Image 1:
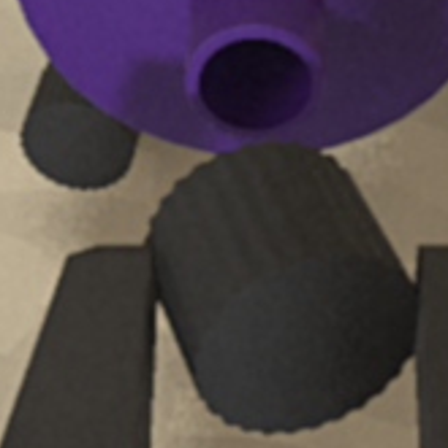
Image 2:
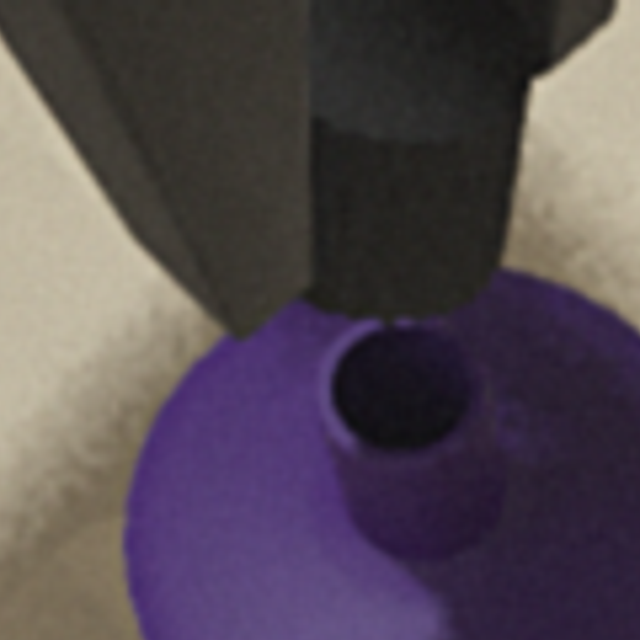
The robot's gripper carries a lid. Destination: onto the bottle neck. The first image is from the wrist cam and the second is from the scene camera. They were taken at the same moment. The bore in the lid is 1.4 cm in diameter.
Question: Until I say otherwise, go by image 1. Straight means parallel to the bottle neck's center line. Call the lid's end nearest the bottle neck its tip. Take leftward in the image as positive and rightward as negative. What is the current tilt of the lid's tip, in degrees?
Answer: 18°
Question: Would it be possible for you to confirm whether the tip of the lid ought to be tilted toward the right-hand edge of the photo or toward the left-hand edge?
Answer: It ought to be tilted toward the right-hand edge.
